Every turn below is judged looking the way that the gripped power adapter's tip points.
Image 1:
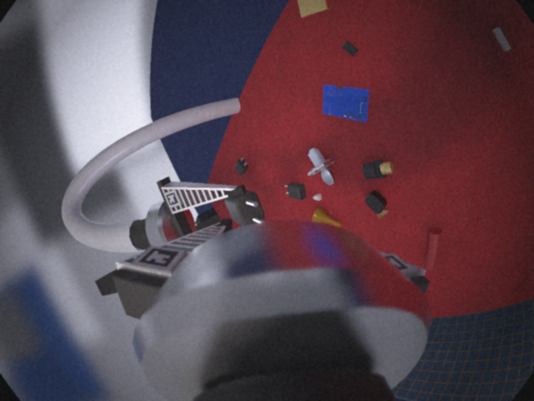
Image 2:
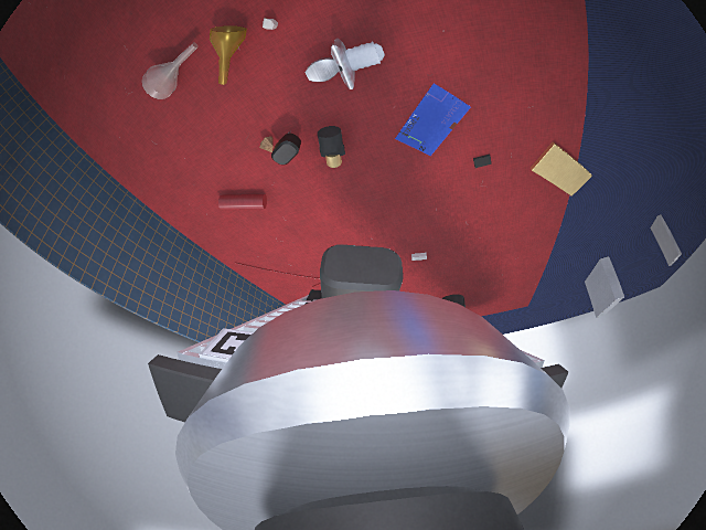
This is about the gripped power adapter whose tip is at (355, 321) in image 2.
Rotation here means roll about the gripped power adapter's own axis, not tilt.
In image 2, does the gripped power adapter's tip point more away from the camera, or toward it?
away
